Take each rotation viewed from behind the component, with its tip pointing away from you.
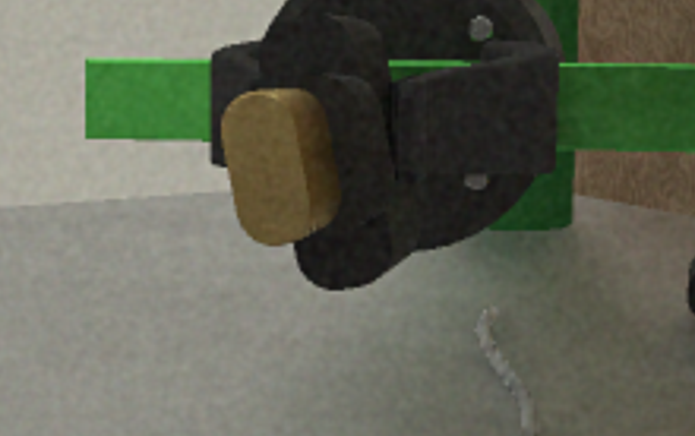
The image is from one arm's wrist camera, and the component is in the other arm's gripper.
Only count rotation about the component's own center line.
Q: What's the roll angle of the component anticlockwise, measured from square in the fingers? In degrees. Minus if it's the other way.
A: -12.2
